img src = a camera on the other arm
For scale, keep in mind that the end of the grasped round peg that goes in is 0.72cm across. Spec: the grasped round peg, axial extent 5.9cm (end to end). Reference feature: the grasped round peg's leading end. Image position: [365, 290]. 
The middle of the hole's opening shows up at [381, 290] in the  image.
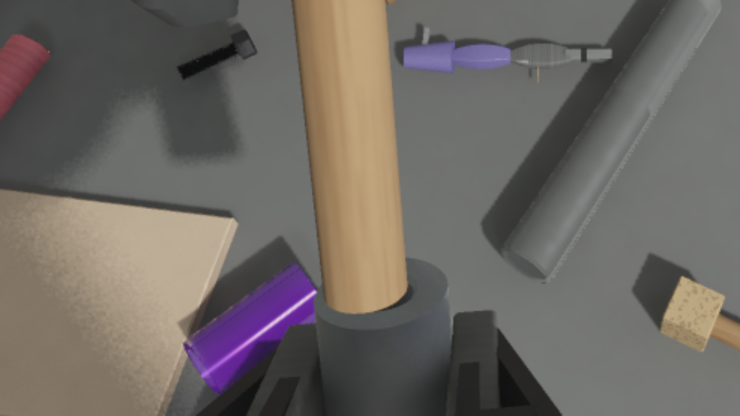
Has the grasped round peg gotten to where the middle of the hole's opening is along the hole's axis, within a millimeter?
no

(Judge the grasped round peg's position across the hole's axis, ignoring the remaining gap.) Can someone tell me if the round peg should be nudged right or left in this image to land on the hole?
It should be nudged right.

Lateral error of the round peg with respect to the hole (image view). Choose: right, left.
Left

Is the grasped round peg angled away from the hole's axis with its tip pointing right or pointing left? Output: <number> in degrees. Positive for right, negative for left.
0

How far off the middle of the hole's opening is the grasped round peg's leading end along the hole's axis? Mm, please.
15.9 mm

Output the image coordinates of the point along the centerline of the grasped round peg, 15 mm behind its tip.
[351, 131]

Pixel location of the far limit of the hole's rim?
[380, 274]

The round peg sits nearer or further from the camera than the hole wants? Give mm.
Nearer, 25.9 mm.

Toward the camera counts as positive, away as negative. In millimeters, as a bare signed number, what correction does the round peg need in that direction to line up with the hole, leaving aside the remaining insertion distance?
-25.9
